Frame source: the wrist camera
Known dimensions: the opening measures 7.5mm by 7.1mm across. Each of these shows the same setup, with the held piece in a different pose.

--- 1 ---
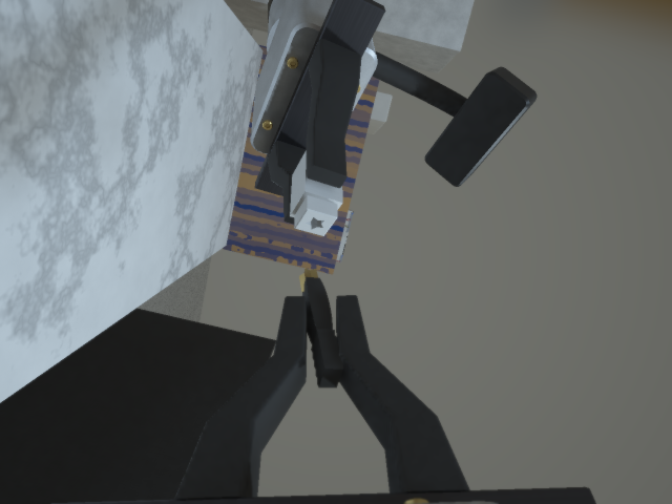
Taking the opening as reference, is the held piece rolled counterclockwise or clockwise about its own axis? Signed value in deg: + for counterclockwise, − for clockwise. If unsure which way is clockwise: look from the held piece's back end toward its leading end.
10
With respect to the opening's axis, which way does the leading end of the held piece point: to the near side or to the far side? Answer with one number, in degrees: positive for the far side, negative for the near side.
20
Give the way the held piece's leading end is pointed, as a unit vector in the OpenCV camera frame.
[-0.18, -0.57, 0.80]

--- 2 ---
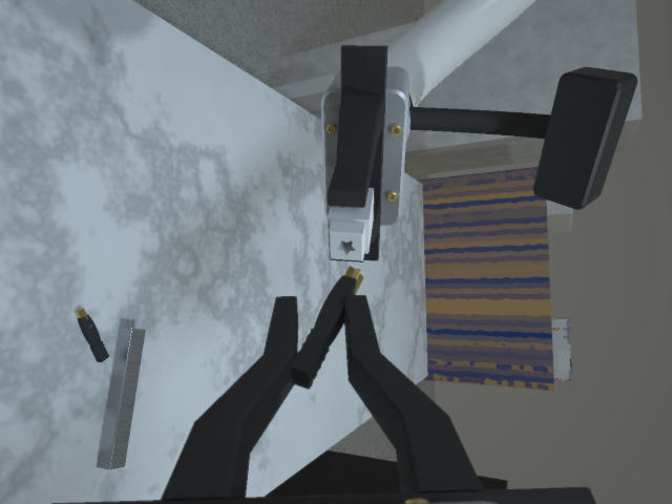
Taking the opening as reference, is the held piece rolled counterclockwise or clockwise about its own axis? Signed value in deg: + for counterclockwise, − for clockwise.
-2
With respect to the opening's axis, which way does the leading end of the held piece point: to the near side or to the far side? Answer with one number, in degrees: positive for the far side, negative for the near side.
-2
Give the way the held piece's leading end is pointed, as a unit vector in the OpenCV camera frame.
[0.36, -0.60, 0.72]

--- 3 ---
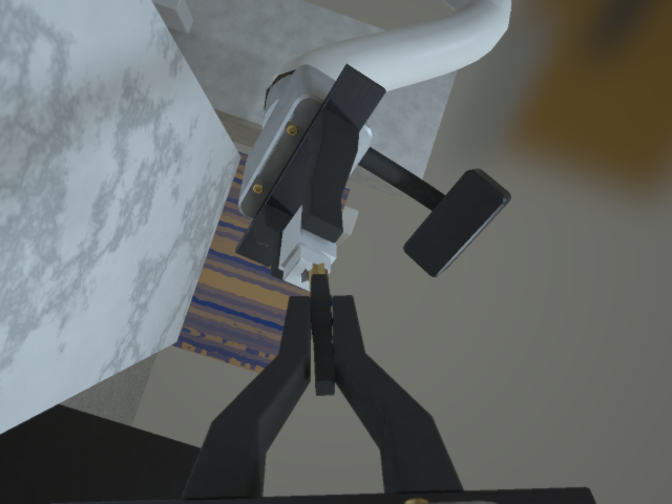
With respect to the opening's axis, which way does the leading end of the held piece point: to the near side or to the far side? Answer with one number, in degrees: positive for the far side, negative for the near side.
-2
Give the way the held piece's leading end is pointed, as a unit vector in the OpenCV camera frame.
[-0.07, -0.69, 0.72]
